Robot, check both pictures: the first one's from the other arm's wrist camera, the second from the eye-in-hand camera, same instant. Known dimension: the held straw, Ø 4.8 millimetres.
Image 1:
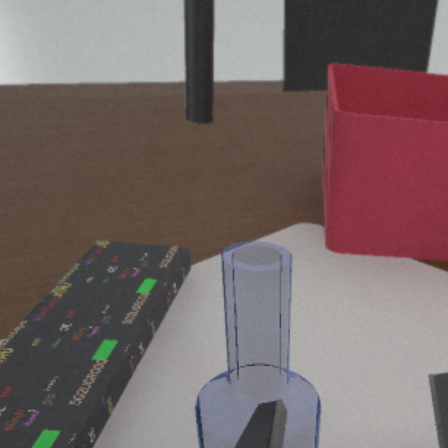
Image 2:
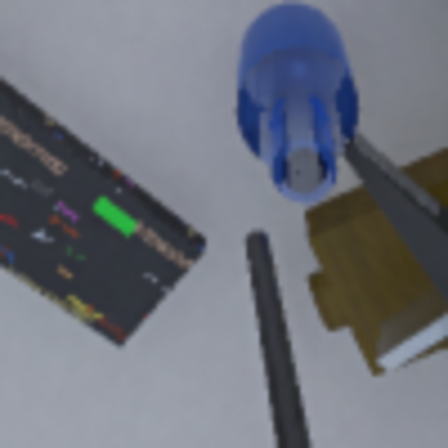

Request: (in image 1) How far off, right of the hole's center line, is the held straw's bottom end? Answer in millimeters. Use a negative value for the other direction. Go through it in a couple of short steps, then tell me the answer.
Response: Tip at (199, 119), hole at (257, 255)
Gap along the axis ≈ 23.5 mm
Pushed straight in, it lands at (208, 242)
Its miss has a component of 48.3 px left
Scale that way ≈ 4.96 px/mm
Offset = 48.3 / 4.96 = 9.7 mm
=> -9.7
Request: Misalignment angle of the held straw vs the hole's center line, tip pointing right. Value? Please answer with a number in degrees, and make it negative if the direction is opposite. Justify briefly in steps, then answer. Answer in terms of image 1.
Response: Tip at (199, 119)
10 mm back along its center line: (199, 57)
If it were straight, that would be at (195, 56)
The difference has a component of 4.4 px right
At about 6.04 px/mm, that's 4.4 / 6.04 = 0.7 mm
Its rear end leans asin(0.7 / 10) = 4° that way, so its tip points left
=> -4
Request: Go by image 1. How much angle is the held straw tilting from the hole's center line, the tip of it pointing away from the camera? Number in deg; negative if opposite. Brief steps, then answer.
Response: If it were straight, the held straw would be seen about 77° from end-on
It's seen about 75° from end-on
Its rear end leans 77 - 75 = 2° towards the camera, so its tip points away from the camera
=> +2
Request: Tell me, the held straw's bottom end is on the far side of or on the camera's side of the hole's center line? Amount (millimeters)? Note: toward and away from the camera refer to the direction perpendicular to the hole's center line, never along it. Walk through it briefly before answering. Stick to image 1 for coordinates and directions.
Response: Image 1: tip at (199, 119), hole at (257, 255)
Image 2: tip at (257, 241), hole at (304, 171)
Let g be the gap along the axis, d the offset away from image 1's camera, and s the offset to the right in image 1
s ≈ -9.7 mm
In image 1 it looks 23.8 mm out along the axis: 0.91 g + 0.41 d + 0.02 s = 23.8
In image 2 it looks -10.9 mm across the axis (right is positive): -0.8 d + 0.6 s = -10.9
Solving: g = 23.5 mm, d = 6.4 mm
=> 6.4 mm to the far side
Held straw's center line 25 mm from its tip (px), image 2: (266, 296)
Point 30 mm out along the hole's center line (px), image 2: (310, 230)
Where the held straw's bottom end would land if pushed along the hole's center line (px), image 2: (257, 195)
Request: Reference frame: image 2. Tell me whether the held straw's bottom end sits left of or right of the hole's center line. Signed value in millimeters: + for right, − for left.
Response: -10.5
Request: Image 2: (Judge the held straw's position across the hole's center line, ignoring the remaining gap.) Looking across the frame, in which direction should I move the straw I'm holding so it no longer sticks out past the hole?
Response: To the right.
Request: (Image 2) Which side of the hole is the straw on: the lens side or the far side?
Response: the far side
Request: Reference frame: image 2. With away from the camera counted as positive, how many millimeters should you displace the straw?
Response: -4.8 mm
